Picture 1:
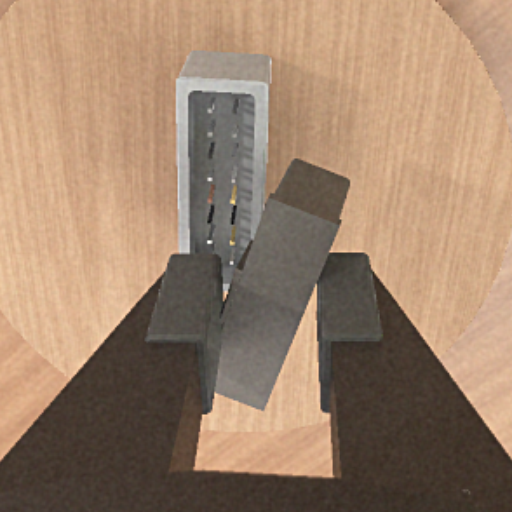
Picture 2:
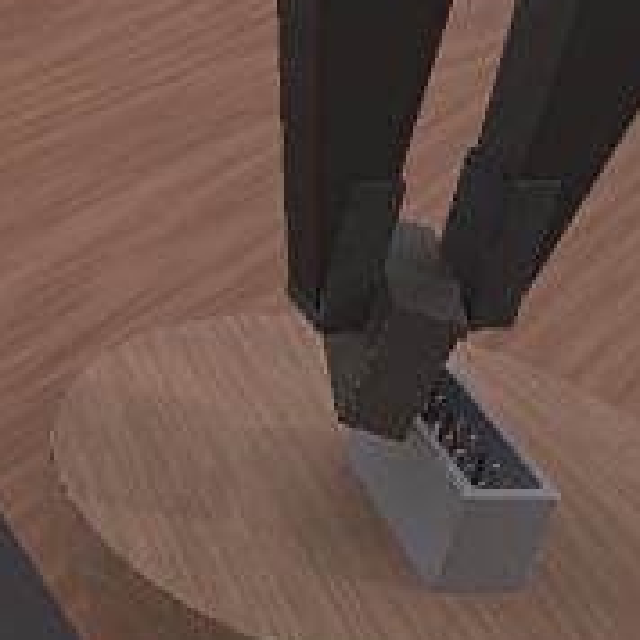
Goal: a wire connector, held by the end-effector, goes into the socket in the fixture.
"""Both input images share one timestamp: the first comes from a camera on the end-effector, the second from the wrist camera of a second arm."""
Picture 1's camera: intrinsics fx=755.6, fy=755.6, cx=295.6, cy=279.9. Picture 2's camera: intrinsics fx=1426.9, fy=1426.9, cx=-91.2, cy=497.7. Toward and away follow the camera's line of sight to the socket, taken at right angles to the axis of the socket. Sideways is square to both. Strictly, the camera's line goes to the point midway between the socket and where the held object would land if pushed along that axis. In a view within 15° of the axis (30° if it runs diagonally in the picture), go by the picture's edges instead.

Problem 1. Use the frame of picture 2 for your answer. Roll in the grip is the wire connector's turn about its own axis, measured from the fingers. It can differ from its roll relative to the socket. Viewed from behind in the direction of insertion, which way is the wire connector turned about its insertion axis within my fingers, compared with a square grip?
Clockwise

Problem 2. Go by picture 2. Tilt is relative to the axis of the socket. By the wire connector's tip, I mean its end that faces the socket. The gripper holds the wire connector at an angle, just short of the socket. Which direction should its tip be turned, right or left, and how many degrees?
Right, 10 degrees

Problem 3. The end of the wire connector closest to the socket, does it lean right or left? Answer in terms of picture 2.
It leans left.

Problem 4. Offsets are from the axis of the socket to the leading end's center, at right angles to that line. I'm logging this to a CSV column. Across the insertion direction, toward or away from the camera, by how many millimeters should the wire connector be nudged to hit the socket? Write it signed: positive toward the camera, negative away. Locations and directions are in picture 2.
2.9

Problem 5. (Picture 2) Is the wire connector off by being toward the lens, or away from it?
Away from the lens, 2.9 mm.

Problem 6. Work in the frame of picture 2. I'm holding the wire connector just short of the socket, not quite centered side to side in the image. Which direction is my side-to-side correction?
Rightward.

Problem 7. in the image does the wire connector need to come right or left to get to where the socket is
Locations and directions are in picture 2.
right

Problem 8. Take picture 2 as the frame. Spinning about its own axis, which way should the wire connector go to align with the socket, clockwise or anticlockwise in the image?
It should go anticlockwise.

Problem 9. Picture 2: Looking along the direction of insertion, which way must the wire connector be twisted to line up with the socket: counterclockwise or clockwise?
counterclockwise
